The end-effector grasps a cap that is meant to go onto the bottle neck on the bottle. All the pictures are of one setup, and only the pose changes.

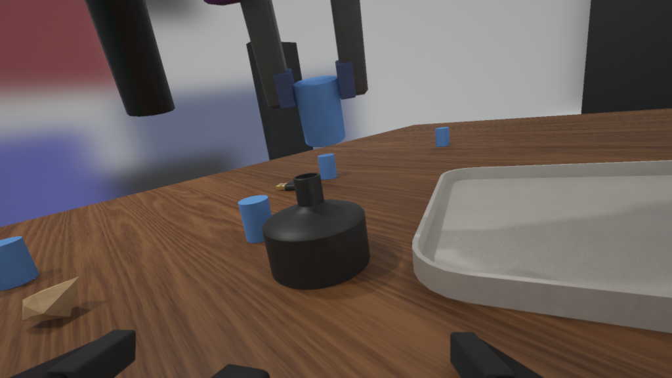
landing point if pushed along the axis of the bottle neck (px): [330, 172]
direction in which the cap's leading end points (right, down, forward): [0.15, 0.85, 0.51]

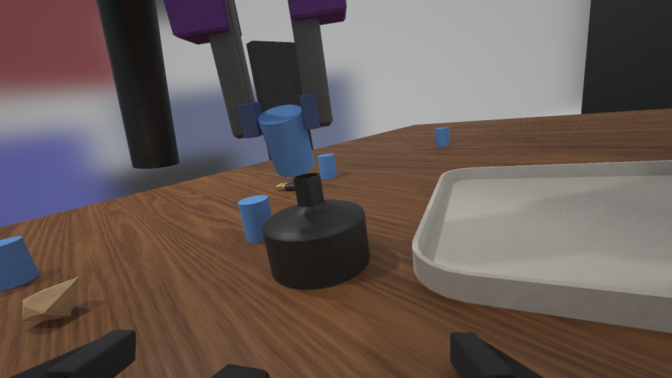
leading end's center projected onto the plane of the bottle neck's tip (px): [297, 177]
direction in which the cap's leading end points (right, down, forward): [0.16, 0.78, 0.61]
